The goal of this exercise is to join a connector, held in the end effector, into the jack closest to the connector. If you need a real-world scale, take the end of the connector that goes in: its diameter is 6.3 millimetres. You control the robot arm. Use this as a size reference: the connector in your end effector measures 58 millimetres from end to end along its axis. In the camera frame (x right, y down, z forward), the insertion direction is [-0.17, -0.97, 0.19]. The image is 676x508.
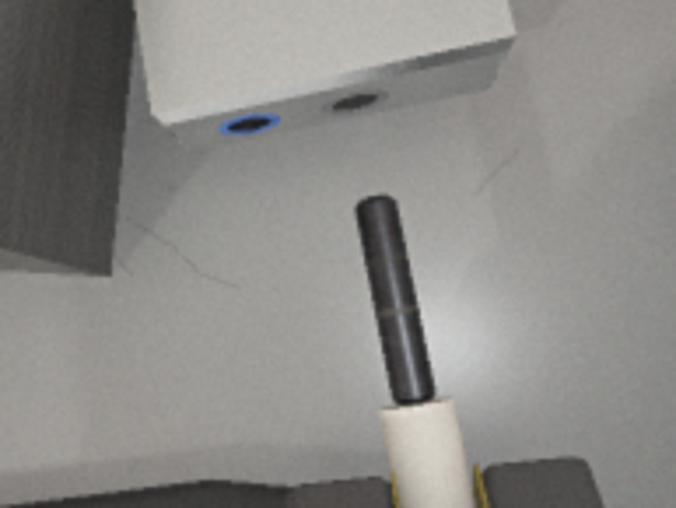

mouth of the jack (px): (354,102)
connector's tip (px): (374,198)
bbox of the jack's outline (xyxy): [331, 93, 377, 110]
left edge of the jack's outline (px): (331,107)
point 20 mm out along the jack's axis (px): (381,230)
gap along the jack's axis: 15.0 mm
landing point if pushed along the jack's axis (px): (354,103)
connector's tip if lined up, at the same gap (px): (374,198)
